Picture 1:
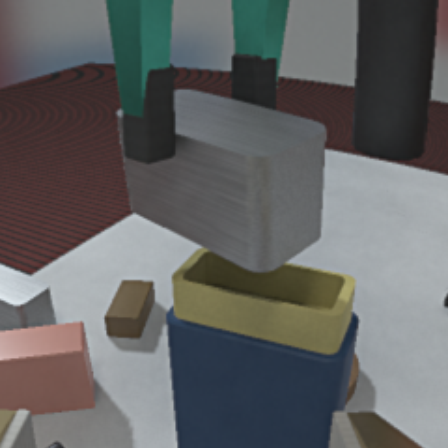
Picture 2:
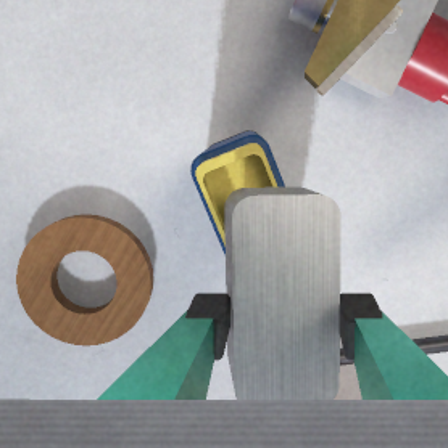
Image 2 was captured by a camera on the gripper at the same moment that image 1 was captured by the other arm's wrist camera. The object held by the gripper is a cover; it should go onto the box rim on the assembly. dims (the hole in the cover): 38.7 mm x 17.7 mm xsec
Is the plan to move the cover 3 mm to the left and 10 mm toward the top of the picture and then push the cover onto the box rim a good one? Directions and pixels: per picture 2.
No. Swing the cover's back end 5° to the left, pivoting on its leading end. Twist it 21° anticlockwise, as seen from its back end. Then make that move, and guide it straight on.

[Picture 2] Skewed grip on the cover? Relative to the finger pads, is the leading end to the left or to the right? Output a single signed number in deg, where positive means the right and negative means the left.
-8

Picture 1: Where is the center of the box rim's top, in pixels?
(264, 278)

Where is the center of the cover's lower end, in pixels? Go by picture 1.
(220, 219)

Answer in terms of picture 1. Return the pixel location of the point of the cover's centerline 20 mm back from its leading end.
(215, 130)

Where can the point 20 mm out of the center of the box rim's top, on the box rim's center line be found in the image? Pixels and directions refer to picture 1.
(266, 190)

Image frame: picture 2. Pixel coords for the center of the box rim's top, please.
(256, 229)

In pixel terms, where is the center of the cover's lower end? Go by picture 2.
(271, 280)

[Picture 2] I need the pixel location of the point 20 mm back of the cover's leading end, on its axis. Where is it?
(285, 301)

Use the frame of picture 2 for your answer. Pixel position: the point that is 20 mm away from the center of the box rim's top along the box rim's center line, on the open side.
(258, 244)

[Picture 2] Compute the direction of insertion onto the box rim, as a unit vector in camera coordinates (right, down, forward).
[-0.05, -0.20, 0.98]

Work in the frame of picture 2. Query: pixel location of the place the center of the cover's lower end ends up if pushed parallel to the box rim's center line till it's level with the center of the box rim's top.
(269, 269)

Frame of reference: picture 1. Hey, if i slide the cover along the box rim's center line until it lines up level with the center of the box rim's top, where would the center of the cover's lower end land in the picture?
(221, 267)
